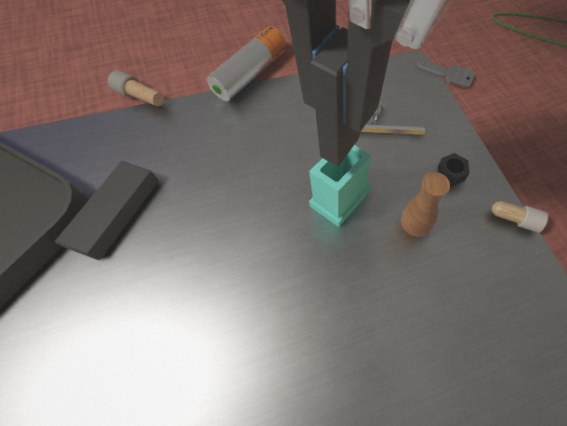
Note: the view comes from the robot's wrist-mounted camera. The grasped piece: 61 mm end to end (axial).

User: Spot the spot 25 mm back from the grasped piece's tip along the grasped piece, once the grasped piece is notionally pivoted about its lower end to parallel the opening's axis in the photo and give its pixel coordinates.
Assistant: (340, 113)
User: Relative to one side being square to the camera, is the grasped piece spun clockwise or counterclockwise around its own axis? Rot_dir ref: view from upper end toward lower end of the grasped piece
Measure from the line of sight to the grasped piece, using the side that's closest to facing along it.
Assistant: Clockwise
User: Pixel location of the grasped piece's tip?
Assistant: (340, 147)
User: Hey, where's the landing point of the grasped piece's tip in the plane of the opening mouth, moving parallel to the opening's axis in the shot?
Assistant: (339, 164)
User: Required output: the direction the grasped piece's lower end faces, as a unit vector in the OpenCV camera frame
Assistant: [-0.07, 0.36, 0.93]
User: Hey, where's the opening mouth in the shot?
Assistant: (340, 163)
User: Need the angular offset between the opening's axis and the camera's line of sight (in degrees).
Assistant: 36
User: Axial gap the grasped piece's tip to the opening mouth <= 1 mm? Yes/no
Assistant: No
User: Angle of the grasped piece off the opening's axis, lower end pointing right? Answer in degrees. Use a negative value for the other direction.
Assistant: 0
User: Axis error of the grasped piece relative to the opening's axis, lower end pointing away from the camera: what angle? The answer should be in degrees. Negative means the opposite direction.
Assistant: 4
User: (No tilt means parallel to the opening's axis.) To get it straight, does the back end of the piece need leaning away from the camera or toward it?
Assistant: Away from the camera
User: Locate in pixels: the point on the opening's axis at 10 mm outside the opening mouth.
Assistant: (340, 152)
